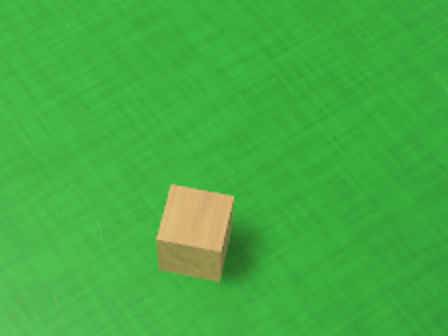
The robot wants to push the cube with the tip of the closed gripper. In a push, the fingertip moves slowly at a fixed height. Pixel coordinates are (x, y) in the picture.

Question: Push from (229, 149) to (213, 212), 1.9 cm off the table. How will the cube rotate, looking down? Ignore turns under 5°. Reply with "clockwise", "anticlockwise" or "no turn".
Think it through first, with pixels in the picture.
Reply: In the picture, it goes mostly down.
The center of mass is at (195, 233). Projected to the push's height, it's at (195, 225).
The push's line passes right of the center of mass.
Pushing down, right of the center of mass, turns it clockwise.
Answer: clockwise
